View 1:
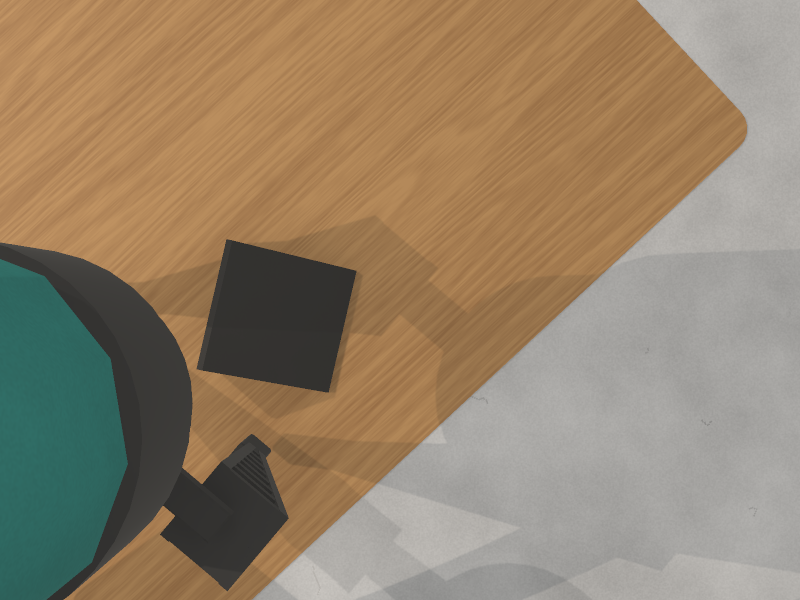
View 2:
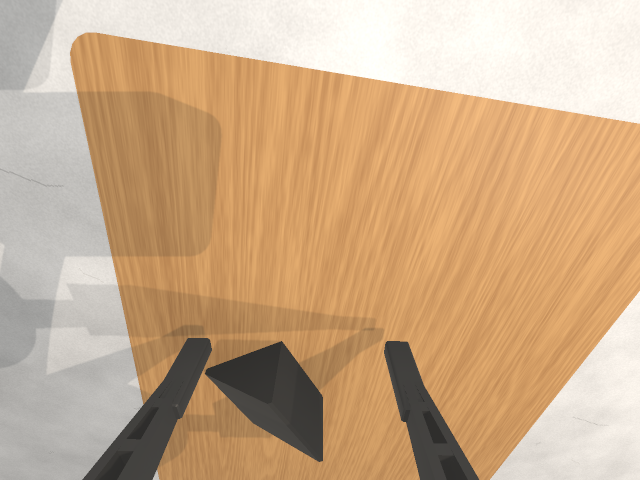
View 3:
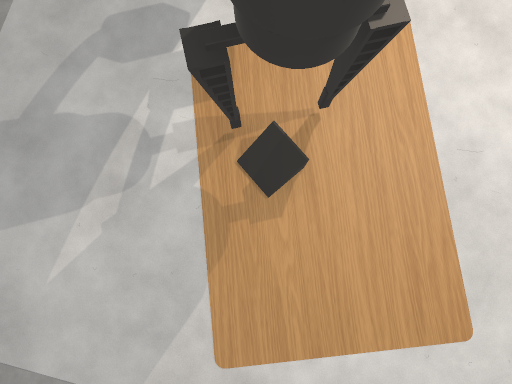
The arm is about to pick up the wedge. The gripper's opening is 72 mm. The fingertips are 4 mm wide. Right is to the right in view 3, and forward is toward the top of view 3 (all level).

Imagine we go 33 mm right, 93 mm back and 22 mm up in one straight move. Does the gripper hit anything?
No
